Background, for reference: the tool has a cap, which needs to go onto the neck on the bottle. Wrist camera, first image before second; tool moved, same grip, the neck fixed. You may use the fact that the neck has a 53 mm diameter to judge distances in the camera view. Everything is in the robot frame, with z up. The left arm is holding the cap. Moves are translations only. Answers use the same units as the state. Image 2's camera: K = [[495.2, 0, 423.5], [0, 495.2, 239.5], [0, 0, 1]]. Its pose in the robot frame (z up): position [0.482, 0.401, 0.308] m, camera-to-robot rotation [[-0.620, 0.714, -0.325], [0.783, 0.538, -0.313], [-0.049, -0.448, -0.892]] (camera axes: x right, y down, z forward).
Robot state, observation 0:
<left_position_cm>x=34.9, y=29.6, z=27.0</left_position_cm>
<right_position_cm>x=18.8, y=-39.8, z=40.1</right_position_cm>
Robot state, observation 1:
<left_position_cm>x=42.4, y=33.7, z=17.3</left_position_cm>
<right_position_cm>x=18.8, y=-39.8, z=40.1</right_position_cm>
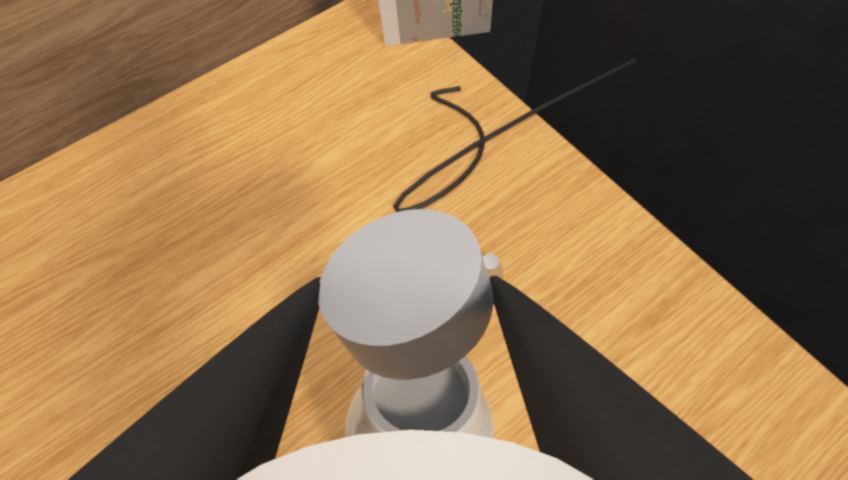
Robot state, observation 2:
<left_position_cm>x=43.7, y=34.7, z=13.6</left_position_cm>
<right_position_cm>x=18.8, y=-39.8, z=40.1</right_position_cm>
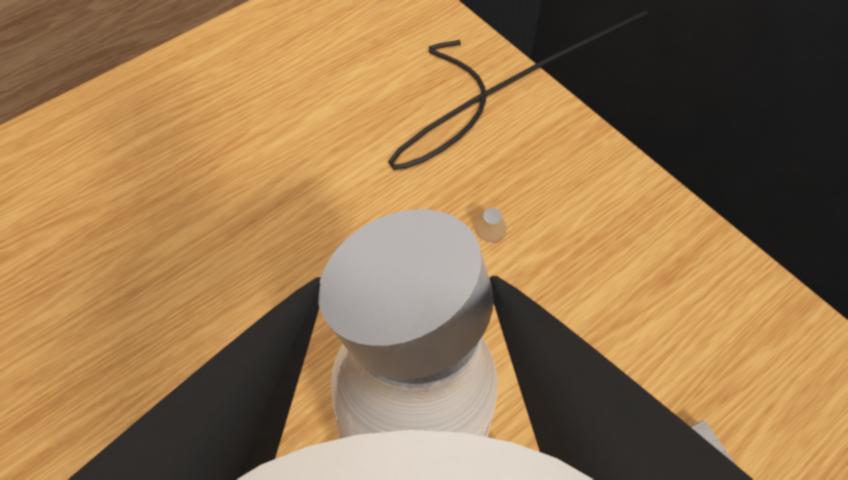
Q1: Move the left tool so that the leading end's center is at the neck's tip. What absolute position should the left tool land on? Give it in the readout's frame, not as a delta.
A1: x=44.0, y=34.9, z=12.6
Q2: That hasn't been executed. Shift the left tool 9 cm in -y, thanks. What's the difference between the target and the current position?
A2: x=0.0, y=-9.0, z=0.0
